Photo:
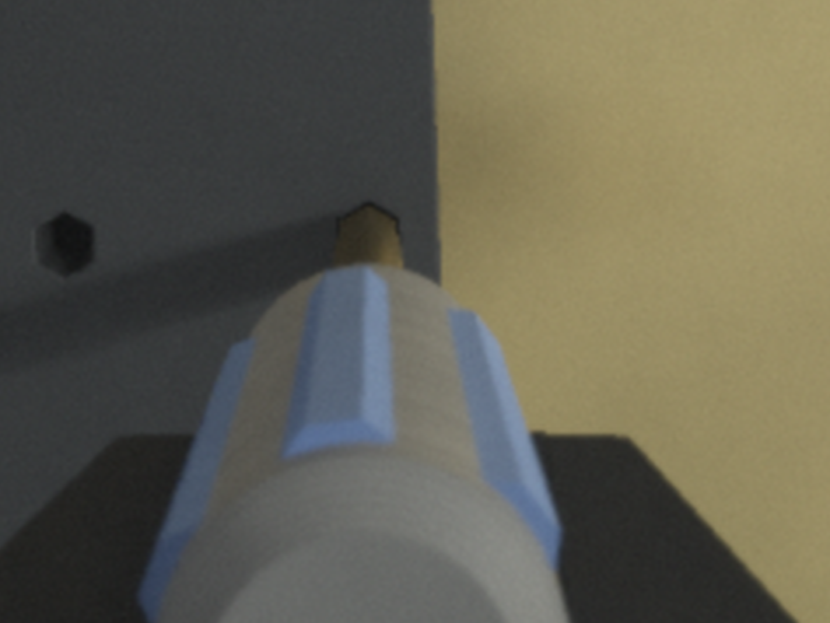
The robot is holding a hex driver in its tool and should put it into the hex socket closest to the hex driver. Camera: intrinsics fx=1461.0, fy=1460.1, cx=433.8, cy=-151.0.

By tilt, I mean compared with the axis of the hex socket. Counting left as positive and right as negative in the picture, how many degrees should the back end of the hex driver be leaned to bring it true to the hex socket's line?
2°
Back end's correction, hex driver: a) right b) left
b
